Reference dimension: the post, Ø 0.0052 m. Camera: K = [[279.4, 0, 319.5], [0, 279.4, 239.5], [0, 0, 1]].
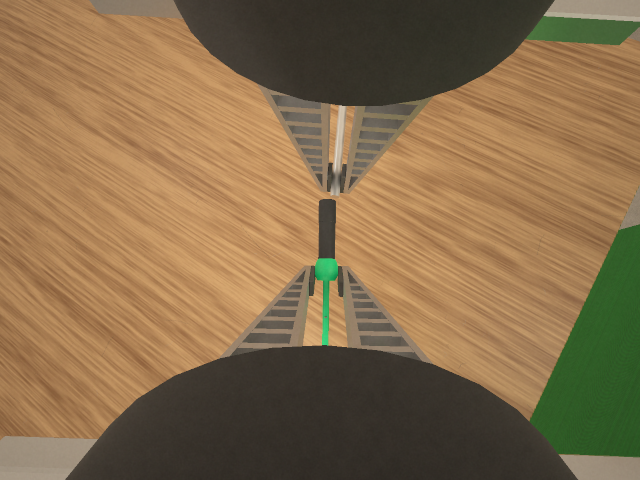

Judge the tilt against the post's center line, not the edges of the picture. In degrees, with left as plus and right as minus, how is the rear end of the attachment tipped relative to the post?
-4°

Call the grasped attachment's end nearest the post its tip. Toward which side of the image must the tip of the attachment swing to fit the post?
Right

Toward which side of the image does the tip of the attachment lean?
Left

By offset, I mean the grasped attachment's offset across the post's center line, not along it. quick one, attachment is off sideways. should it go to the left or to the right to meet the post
to the right

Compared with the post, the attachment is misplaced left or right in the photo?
Left
